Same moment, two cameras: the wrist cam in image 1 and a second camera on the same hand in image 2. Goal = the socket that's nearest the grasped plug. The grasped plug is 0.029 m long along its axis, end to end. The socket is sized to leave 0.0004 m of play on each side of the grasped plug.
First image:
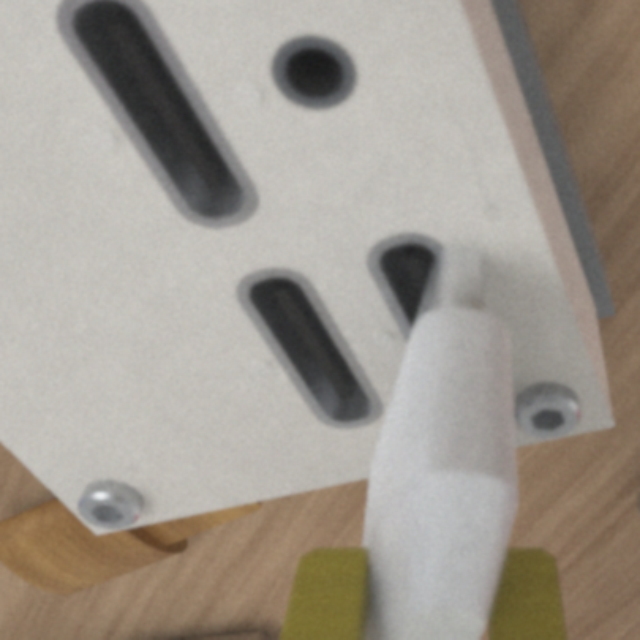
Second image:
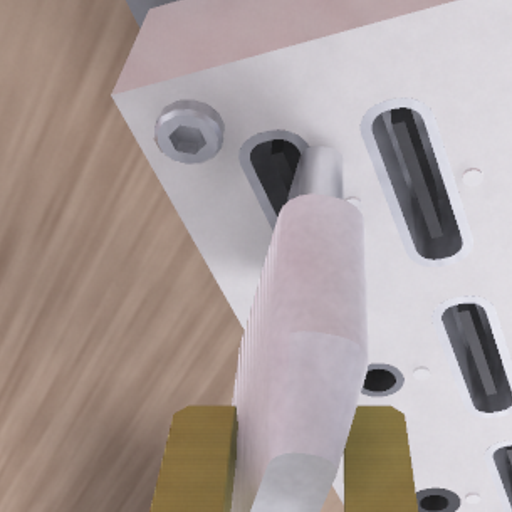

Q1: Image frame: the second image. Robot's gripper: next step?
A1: Turn the grasped plug 32° counterclockwise, as seen from its back end. Then slide it straight in.

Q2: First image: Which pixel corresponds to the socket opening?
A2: (438, 324)

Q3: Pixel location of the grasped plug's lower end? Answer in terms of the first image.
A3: (438, 324)

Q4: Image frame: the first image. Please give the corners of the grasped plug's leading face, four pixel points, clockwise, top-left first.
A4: (439, 240), (488, 249), (436, 396), (394, 389)

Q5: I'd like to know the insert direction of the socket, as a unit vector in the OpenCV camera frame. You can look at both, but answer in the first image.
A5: [-0.01, -0.58, 0.81]

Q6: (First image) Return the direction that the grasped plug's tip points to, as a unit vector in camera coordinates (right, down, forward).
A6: [-0.01, -0.58, 0.81]

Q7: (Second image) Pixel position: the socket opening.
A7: (302, 215)

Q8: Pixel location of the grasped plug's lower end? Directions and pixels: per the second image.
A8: (302, 218)

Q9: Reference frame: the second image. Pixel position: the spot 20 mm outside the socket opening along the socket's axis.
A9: (291, 392)

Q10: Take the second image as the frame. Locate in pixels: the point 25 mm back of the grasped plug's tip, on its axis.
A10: (287, 456)

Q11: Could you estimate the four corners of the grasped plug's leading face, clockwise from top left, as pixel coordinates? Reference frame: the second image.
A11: (304, 140), (347, 149), (301, 286), (262, 279)

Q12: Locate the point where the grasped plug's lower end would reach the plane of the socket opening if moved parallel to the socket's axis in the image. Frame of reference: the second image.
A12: (302, 217)

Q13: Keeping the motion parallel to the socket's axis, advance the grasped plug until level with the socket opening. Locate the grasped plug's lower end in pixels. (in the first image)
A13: (438, 323)

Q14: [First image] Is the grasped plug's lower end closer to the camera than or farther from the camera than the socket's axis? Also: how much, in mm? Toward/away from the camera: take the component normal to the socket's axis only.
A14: Closer, 0.2 mm

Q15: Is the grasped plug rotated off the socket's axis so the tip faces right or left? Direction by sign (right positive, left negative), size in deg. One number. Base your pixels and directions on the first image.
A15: 0
